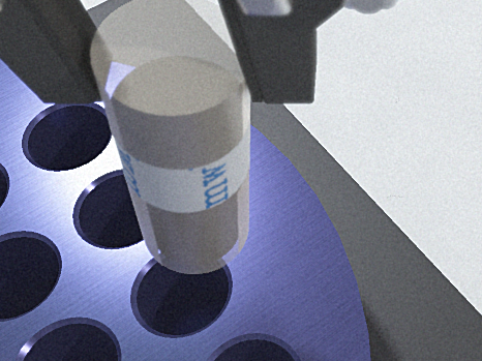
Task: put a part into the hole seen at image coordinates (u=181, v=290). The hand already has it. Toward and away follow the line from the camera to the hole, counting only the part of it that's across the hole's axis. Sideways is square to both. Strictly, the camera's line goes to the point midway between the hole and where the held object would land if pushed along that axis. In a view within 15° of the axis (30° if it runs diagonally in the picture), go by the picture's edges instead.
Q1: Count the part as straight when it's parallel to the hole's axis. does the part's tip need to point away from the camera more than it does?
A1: no
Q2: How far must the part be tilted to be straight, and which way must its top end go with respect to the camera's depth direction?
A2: 8 degrees, top end away from the camera
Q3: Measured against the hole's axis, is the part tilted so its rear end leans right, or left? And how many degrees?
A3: Right, 6°
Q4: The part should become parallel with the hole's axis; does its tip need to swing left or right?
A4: Right
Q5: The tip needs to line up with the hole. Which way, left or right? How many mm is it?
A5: Left, 11.0 mm
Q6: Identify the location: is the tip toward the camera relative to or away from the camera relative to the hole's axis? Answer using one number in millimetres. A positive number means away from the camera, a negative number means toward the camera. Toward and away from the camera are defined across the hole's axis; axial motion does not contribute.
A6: -8.0
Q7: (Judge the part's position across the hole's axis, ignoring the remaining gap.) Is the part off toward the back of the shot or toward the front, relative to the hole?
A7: Toward the front
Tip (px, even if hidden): (196, 227)
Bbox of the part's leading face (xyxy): [148, 187, 243, 270]
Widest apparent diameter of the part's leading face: 96 px
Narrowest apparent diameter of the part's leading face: 83 px
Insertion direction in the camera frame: [-0.02, 0.53, 0.85]
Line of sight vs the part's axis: 25°
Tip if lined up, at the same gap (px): (142, 224)
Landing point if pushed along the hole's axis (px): (227, 293)
